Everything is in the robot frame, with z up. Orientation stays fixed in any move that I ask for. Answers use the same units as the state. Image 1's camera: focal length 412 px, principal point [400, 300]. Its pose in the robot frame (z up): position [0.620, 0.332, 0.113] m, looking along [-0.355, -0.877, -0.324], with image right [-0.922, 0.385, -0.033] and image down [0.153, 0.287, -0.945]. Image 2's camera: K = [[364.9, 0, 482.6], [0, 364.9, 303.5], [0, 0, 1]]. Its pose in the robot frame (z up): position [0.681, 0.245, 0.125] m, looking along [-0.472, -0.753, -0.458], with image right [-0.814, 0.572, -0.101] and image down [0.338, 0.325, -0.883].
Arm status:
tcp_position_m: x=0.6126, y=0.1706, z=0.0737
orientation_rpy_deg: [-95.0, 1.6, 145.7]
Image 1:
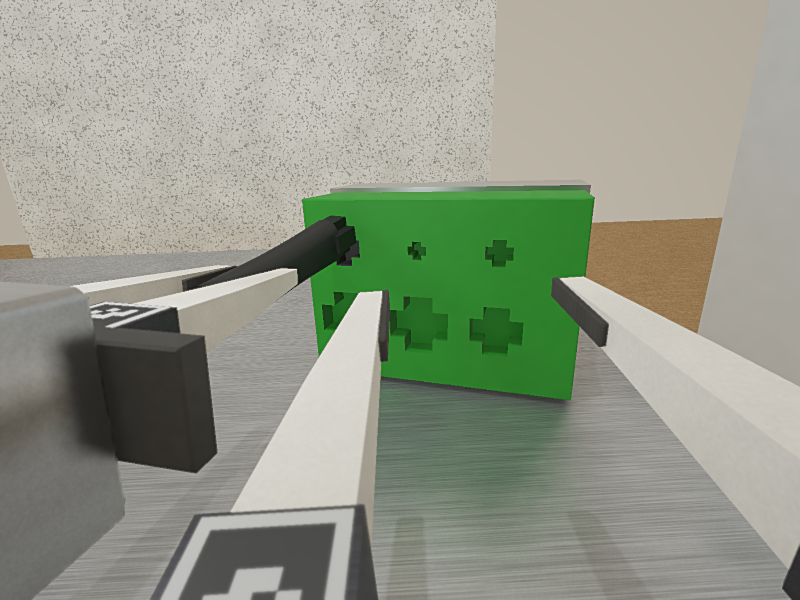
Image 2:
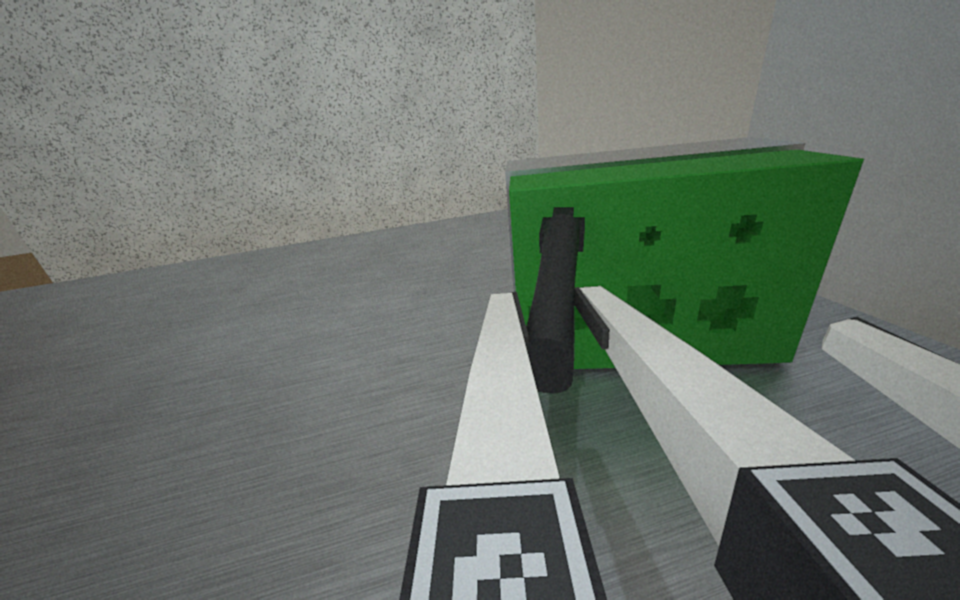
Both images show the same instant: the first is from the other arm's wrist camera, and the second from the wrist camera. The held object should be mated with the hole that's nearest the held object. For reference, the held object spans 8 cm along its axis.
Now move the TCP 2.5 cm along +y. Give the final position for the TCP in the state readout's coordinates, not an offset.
x=0.6126, y=0.1956, z=0.0737
